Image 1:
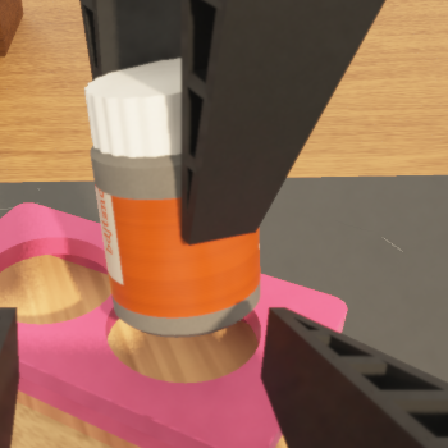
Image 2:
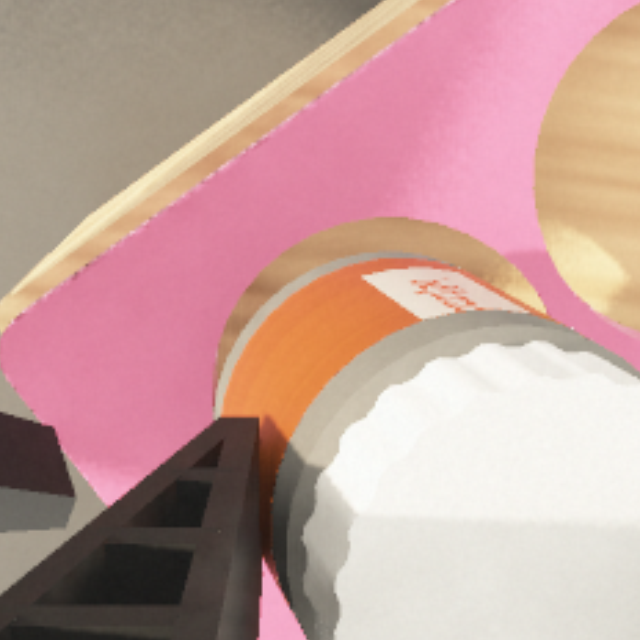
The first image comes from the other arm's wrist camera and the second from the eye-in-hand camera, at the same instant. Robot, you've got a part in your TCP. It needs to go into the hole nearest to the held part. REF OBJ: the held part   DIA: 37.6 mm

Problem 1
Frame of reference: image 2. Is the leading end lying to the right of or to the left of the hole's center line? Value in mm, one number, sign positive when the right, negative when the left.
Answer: -1.7

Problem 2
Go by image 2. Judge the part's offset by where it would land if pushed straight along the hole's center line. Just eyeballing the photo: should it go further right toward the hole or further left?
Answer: It should go further right.

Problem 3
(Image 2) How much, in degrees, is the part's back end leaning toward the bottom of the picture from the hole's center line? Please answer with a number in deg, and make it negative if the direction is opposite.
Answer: -0.4

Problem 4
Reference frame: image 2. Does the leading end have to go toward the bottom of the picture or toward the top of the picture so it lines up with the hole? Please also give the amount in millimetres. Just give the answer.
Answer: 0.0 mm

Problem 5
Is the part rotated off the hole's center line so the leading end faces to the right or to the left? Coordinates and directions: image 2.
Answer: Left

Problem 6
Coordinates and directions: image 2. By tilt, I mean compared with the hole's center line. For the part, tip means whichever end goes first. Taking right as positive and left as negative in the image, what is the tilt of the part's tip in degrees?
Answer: -12.8°

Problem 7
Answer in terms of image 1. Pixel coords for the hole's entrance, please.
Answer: (182, 326)

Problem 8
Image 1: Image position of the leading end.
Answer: (186, 303)

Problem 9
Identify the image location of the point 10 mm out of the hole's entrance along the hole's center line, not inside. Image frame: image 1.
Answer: (183, 298)

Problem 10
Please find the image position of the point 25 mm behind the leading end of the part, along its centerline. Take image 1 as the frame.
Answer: (178, 212)

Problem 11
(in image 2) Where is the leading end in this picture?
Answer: (376, 415)

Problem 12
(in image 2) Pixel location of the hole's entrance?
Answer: (389, 394)

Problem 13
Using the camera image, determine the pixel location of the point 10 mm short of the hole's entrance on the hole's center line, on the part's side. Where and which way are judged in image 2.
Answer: (392, 416)

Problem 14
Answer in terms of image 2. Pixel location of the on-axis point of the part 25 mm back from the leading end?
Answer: (440, 479)

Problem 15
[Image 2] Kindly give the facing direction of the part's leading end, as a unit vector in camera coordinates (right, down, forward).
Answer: [-0.22, -0.30, 0.93]

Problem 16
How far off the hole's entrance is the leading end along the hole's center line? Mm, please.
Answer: 9.7 mm

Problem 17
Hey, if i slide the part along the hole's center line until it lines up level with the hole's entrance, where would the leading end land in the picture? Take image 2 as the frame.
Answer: (374, 394)

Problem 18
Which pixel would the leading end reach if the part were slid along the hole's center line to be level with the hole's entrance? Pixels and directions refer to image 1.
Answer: (185, 330)

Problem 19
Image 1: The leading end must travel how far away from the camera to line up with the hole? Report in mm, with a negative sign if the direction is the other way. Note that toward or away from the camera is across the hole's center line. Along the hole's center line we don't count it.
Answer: 1.5

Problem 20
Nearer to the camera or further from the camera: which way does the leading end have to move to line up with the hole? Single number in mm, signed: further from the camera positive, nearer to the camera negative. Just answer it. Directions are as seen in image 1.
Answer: 1.5
